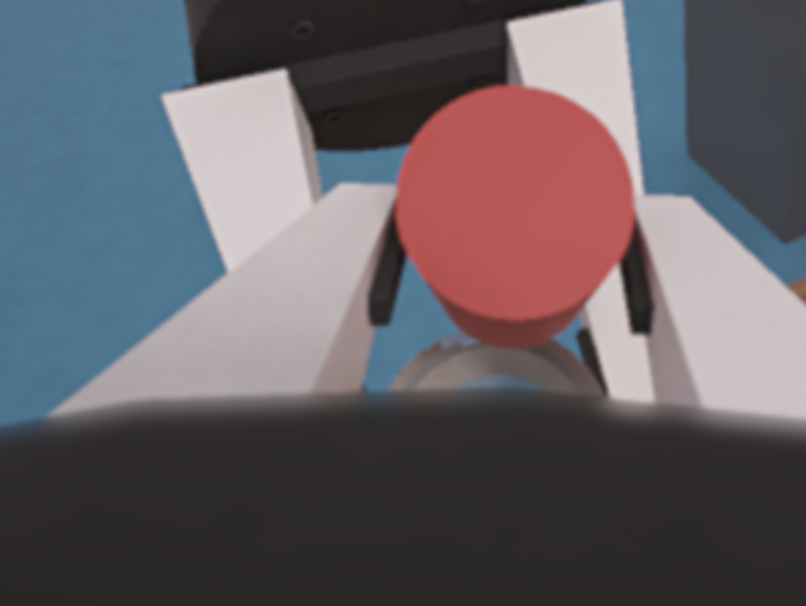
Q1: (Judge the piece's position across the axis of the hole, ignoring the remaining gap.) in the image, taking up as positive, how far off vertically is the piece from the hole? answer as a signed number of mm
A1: +27 mm

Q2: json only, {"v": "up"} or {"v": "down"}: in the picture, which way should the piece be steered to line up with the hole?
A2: {"v": "down"}

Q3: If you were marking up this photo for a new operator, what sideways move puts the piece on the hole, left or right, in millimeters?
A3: Left, 2 mm

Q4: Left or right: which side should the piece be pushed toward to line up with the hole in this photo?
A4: left

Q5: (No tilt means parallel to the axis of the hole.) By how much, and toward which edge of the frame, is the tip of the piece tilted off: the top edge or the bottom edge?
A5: 11° toward the top edge

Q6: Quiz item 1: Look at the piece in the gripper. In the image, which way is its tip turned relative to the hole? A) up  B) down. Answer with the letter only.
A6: A
